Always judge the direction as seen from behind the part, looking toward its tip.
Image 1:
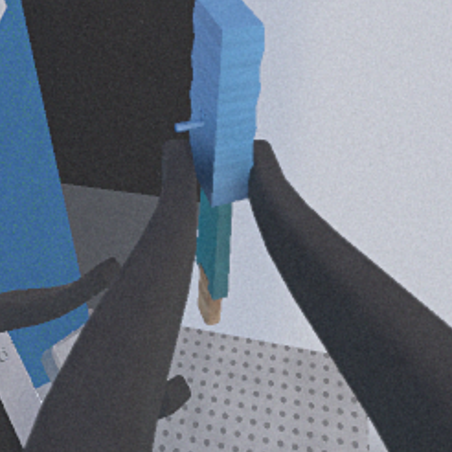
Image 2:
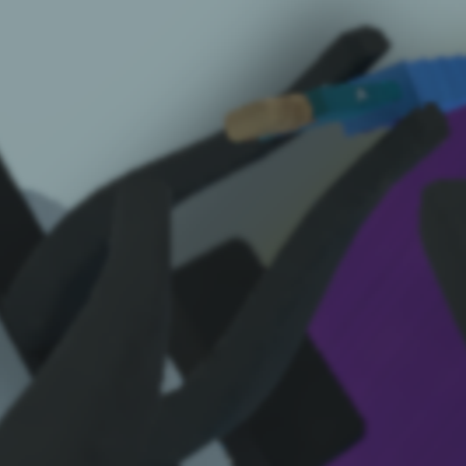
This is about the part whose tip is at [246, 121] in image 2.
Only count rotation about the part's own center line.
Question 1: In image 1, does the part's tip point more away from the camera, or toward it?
Away

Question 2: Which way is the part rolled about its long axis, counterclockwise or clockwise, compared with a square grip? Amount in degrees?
Counterclockwise, 16°

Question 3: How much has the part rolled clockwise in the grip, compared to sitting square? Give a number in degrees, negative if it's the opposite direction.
-16

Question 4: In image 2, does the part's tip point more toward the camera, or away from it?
Toward
